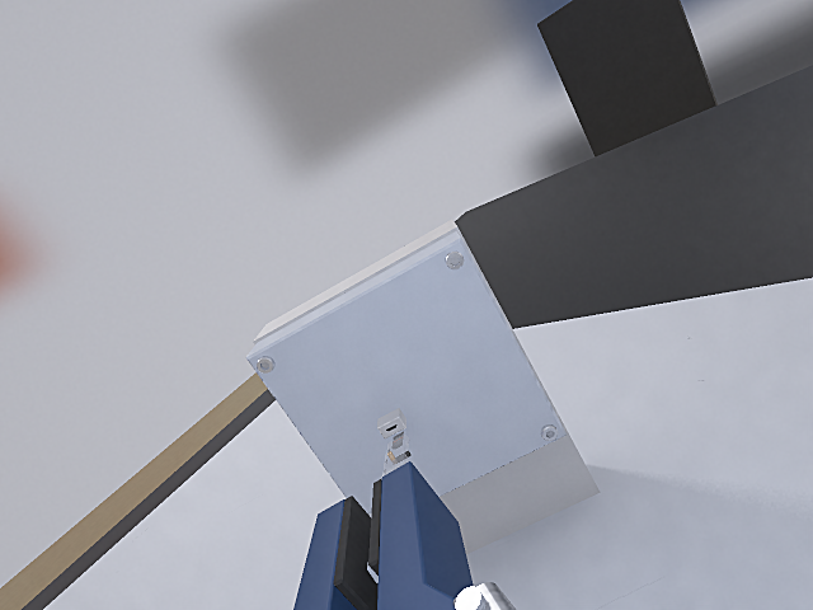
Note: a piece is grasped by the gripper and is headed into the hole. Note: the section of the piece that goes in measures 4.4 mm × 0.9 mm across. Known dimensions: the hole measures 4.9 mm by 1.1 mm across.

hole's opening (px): x=391, y=428
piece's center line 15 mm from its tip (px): x=397, y=453
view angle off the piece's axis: 23.9°
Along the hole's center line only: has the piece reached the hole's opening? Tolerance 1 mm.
yes
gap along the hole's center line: 0.4 mm
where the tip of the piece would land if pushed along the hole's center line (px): x=399, y=434
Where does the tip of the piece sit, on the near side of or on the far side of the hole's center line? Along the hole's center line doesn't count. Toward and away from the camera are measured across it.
far side
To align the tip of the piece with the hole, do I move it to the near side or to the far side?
near side
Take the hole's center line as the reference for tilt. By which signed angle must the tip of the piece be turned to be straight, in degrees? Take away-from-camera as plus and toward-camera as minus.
-7.4°
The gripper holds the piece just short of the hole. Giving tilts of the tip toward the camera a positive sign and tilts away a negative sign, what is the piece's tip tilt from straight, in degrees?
-7.4°
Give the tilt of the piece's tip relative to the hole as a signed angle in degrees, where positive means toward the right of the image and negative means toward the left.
+2.9°
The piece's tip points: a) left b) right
b
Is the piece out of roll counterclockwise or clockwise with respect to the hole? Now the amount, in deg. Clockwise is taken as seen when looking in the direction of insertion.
Can't tell exactly from this view: somewhere between 15.0° clockwise and 13.0° counterclockwise. I'd look again from closer, or from another side.
